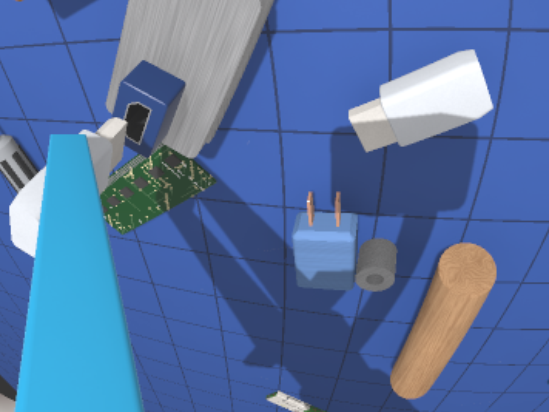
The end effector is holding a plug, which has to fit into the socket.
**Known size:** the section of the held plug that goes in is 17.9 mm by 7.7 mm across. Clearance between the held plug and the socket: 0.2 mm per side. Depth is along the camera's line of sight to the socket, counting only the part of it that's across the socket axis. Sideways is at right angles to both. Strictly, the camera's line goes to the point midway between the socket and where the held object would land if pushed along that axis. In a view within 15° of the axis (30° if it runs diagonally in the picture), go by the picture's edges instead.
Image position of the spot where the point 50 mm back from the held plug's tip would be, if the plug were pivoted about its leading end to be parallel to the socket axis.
(29, 229)

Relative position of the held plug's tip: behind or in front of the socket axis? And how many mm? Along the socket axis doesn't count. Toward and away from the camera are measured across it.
Behind, 2.7 mm

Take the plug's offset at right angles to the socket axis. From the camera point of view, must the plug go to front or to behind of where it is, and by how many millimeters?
To front, 2.7 mm

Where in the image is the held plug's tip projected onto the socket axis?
(122, 136)

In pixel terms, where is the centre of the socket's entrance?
(135, 121)

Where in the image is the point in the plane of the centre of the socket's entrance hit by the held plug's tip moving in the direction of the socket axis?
(128, 122)

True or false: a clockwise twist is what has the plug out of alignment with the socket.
False

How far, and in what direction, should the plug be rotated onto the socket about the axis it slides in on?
7.7 degrees clockwise

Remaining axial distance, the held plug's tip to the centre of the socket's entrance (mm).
9.2 mm

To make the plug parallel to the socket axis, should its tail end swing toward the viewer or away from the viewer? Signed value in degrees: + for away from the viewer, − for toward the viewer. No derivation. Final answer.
3.5

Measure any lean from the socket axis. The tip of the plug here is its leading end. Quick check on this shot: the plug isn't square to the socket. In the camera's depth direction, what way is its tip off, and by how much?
Away from the camera, 3.5°
